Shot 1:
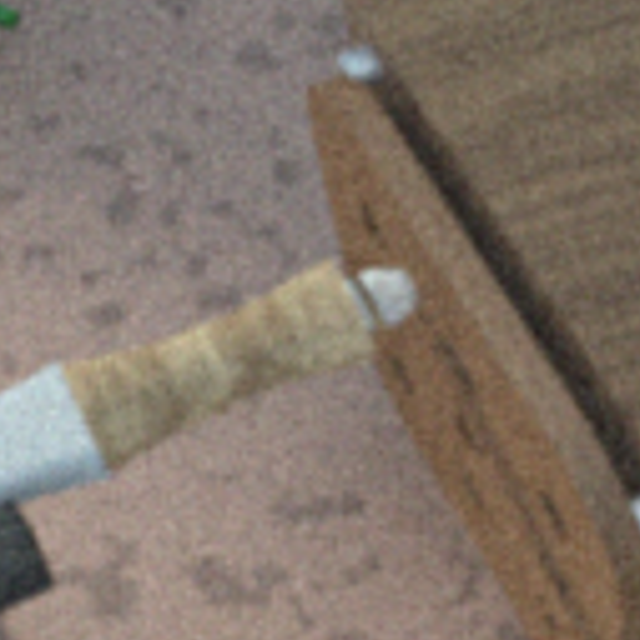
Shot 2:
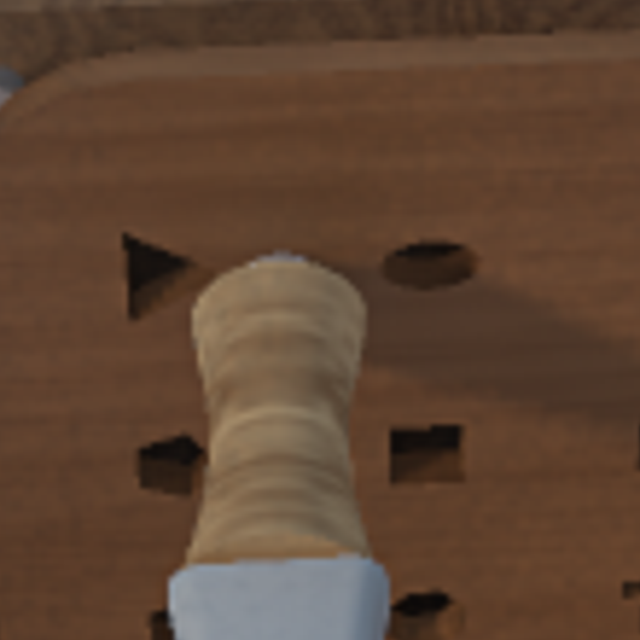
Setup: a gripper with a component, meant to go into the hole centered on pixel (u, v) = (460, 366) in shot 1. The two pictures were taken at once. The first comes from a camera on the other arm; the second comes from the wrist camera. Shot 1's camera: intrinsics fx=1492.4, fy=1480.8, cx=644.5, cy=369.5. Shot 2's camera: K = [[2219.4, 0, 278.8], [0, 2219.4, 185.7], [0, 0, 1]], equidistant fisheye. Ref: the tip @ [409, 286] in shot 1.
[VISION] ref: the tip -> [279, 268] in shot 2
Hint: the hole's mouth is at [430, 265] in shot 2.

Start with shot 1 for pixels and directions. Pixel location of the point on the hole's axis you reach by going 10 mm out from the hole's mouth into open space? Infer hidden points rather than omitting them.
[389, 402]

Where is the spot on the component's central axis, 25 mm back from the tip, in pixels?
[223, 362]

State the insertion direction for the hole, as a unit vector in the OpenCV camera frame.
[0.85, -0.45, 0.28]

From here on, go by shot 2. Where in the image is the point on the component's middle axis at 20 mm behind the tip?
[279, 409]

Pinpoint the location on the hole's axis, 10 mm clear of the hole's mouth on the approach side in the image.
[441, 337]

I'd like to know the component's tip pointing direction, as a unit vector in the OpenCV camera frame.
[0.00, -0.52, 0.85]

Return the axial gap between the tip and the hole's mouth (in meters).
0.0003

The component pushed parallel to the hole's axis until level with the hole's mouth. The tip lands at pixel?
[279, 267]

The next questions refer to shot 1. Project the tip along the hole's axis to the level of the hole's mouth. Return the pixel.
[411, 285]

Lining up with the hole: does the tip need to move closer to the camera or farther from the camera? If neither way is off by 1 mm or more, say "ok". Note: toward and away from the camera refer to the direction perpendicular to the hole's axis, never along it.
Closer

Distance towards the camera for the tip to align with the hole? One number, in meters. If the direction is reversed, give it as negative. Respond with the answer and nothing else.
0.0054

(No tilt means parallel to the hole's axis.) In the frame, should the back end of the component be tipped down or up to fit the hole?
down

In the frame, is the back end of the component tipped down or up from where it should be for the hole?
up

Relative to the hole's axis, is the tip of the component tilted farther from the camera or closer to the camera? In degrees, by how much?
2 degrees farther

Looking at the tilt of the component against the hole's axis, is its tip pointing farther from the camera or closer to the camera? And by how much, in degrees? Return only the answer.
2 degrees farther

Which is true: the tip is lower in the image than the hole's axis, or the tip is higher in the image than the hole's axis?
Higher

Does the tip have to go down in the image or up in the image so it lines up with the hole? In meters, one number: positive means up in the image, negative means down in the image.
-0.0120

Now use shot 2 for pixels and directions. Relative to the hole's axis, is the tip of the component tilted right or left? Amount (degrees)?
2 degrees right

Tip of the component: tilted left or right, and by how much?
Right by 2°
